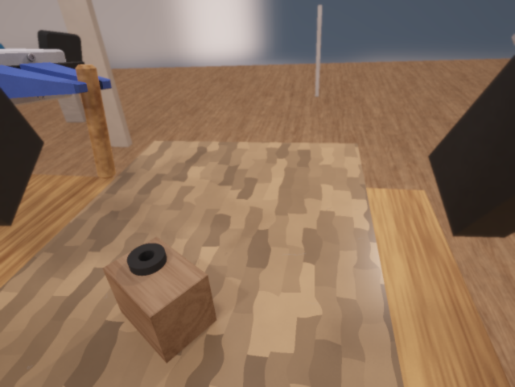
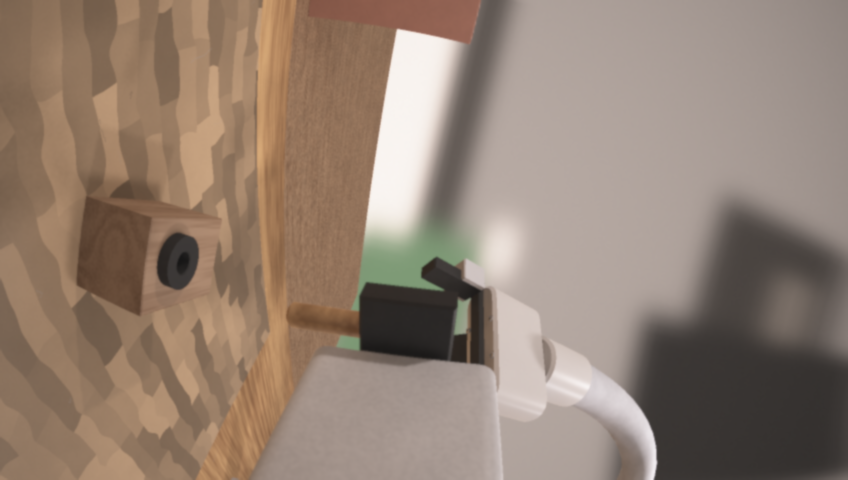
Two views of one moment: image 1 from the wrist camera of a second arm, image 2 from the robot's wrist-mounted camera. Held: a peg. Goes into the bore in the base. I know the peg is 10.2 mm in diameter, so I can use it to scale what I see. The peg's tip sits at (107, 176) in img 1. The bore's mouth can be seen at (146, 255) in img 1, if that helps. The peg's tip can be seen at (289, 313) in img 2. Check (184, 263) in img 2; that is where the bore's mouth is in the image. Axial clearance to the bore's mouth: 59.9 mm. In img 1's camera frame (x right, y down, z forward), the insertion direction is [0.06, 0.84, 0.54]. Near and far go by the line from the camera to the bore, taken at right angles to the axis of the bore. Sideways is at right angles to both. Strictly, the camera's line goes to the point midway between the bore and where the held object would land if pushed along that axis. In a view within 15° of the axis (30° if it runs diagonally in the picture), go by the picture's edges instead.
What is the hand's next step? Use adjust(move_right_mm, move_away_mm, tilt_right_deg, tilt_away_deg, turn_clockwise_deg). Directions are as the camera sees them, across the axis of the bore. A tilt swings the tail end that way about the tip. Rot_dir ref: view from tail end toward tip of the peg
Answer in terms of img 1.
adjust(6.9, -9.4, -7, -5, 0)
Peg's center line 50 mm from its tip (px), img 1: (90, 91)
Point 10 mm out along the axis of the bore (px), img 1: (142, 244)
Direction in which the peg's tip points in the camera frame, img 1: [0.00, 0.91, 0.42]
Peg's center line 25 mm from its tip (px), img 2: (350, 323)
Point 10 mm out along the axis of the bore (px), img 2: (201, 269)
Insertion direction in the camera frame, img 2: [-0.97, -0.24, 0.01]
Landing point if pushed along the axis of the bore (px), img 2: (169, 273)
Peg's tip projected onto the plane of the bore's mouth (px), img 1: (133, 250)
